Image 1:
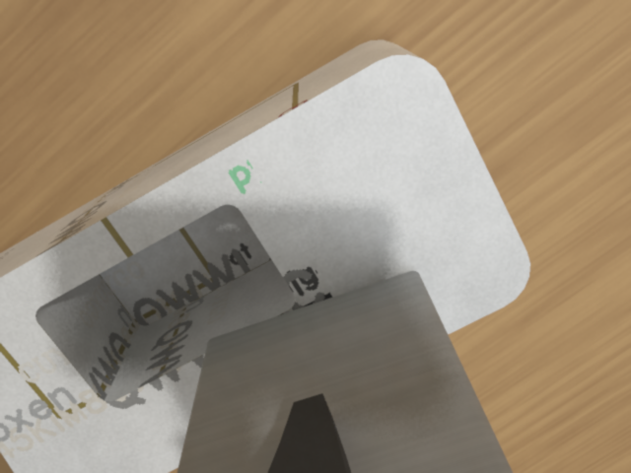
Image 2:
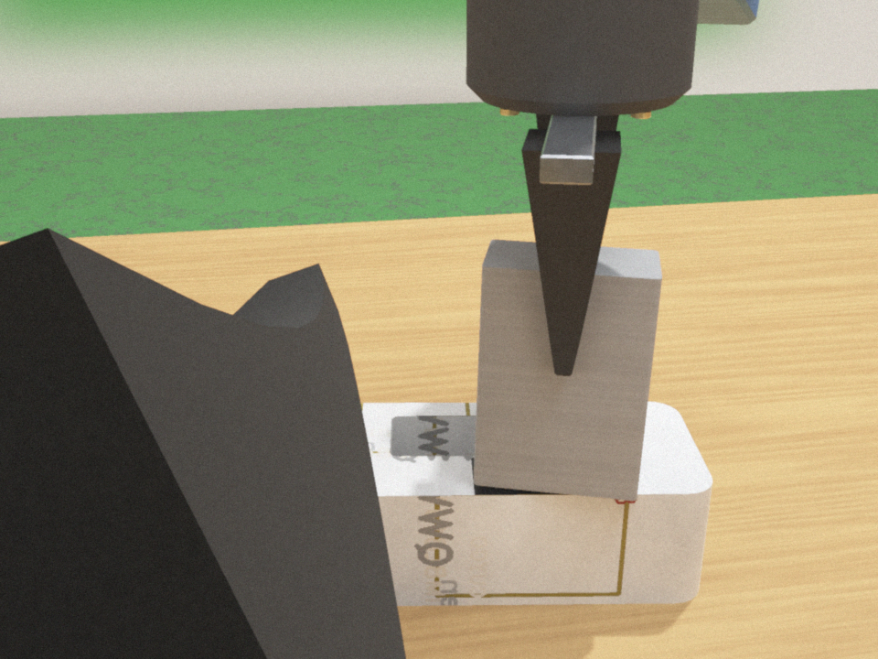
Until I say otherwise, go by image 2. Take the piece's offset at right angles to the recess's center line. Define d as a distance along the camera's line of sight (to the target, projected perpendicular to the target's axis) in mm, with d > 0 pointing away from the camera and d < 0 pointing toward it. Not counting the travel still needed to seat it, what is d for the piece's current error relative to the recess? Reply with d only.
-23

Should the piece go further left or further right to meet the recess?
left

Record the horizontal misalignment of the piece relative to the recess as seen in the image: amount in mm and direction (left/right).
28 mm right

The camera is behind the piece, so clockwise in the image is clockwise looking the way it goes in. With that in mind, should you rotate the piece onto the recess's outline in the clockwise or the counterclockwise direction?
Rotate it in the counterclockwise direction.

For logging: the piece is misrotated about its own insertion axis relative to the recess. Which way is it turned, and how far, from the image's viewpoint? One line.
clockwise 10 degrees
